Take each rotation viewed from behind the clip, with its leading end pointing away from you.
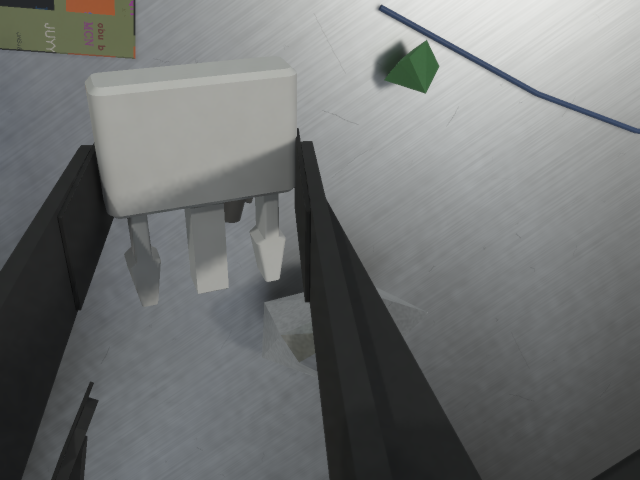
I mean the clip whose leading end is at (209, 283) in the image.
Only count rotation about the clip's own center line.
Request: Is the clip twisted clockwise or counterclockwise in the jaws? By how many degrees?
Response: 17 degrees counterclockwise
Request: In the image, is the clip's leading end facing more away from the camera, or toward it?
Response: Away
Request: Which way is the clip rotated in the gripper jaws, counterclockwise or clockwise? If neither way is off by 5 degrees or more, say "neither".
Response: Counterclockwise
